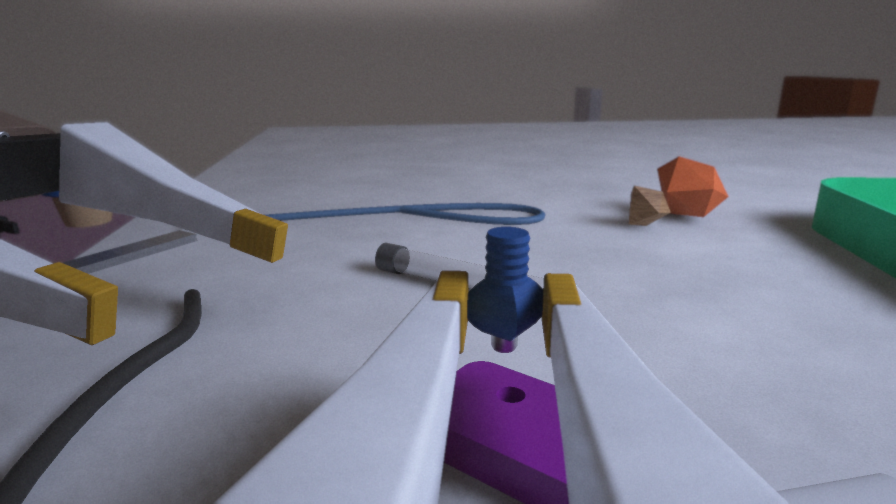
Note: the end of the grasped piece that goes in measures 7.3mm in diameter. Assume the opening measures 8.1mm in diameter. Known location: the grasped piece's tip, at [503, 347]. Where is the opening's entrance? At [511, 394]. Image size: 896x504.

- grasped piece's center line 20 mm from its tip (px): [506, 279]
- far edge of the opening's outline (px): [511, 386]
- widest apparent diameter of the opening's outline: 29 px
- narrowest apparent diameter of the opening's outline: 16 px
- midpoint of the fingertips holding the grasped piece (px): [505, 297]
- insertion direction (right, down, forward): [0.00, 0.94, 0.33]
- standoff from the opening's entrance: 14 mm
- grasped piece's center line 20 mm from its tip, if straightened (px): [505, 279]
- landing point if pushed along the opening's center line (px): [502, 392]

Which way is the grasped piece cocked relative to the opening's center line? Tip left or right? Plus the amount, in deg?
0°

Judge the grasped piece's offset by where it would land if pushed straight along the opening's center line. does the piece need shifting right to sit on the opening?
yes

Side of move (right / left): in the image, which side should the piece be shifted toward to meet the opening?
Right
